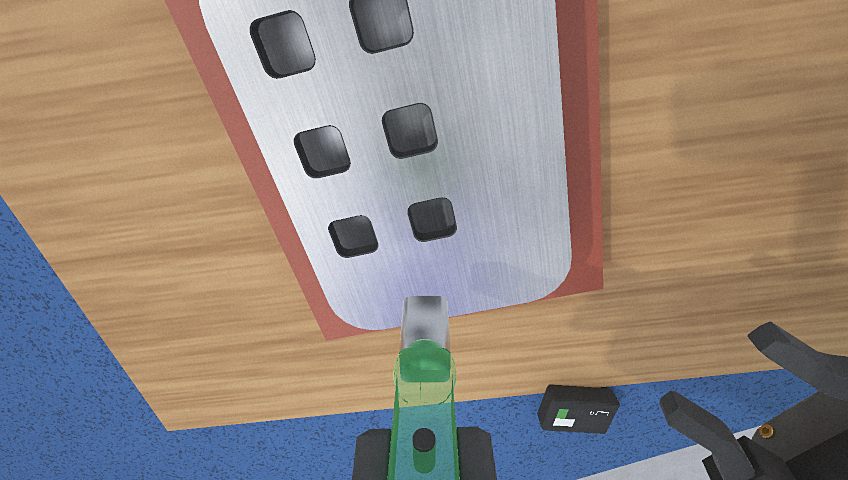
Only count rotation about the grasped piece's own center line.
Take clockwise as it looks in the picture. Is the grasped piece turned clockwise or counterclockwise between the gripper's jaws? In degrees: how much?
0.0°
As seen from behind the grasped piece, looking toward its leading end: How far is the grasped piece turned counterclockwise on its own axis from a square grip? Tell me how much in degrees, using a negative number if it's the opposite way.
0.0
